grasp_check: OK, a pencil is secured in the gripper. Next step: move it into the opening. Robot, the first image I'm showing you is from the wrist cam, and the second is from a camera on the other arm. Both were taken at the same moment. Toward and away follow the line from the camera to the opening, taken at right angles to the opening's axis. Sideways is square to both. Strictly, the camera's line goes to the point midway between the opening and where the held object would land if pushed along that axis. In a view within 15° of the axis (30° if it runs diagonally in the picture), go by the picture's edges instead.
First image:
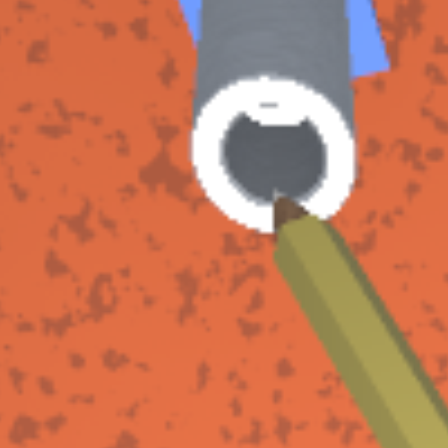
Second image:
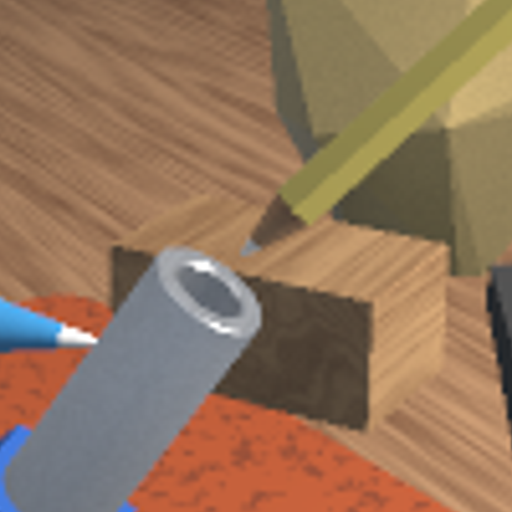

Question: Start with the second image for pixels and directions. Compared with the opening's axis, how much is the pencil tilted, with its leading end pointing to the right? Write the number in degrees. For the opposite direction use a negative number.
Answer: -11
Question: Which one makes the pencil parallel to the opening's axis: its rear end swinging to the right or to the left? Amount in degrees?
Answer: Left, 11 degrees
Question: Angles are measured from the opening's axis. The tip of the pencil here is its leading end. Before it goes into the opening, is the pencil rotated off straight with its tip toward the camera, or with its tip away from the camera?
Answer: It's rotated with its tip toward the camera.
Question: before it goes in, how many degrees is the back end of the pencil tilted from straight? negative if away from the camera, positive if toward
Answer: -16°
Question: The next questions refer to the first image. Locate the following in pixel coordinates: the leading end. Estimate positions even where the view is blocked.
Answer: (275, 193)
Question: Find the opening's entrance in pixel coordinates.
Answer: (274, 157)
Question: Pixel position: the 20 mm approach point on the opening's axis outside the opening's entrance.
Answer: (274, 236)
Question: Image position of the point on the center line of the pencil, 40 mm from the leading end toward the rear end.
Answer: (398, 399)
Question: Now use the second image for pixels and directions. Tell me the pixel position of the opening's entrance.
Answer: (210, 288)
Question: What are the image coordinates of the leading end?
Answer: (242, 254)
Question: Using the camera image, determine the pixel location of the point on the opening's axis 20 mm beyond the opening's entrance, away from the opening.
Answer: (282, 192)
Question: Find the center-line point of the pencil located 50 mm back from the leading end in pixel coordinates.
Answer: (487, 30)
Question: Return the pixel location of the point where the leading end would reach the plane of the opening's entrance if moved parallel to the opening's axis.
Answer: (214, 292)
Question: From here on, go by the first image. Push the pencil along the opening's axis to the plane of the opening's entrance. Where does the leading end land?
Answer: (275, 163)
